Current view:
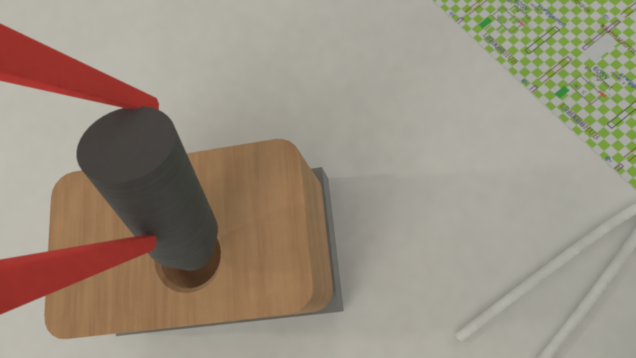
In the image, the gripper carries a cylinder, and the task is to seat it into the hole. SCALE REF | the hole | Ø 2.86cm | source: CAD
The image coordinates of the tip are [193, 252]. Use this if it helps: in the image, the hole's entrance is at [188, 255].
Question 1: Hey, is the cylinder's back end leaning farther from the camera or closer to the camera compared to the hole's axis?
Closer

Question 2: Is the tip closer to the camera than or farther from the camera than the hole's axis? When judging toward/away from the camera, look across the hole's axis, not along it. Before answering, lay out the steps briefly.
Tip at [193, 252], hole at [188, 255]
Gap along the axis ≈ 8.3 mm
Pushed straight in, it lands at [201, 254]
Its miss has a component of 12.0 px closer to the camera
Scale that way ≈ 2.1 px/mm
Offset = 12.0 / 2.1 = 5.7 mm
Final answer: Closer

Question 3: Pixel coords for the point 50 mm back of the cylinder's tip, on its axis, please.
[154, 188]

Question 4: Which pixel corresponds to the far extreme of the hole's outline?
[160, 248]

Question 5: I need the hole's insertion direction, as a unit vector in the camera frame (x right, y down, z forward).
[0.17, 0.25, 0.95]

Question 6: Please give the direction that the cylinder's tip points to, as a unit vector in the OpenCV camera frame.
[0.03, 0.56, 0.83]

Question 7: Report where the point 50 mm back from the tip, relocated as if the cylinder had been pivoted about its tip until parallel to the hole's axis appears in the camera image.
[126, 236]

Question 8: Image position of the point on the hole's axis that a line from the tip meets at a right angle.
[180, 253]

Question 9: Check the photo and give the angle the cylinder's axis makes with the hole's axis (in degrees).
21 deg
